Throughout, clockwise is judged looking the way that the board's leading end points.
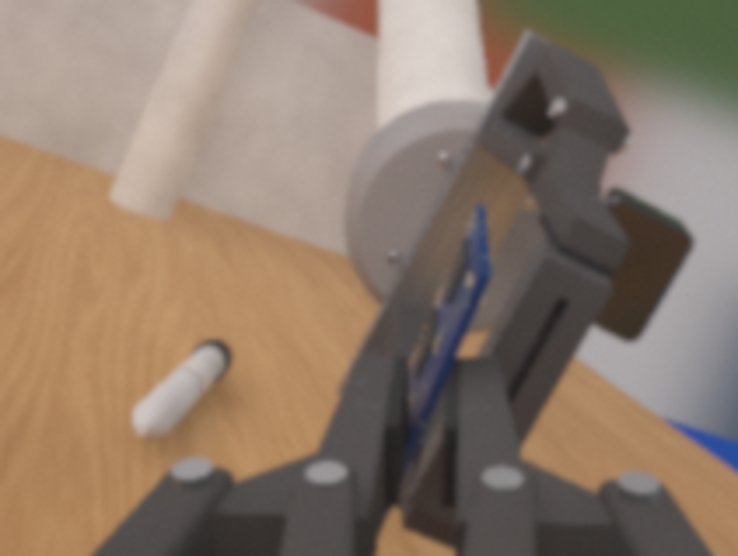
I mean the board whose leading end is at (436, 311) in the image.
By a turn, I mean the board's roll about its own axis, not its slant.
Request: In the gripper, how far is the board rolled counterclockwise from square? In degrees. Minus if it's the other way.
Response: -21
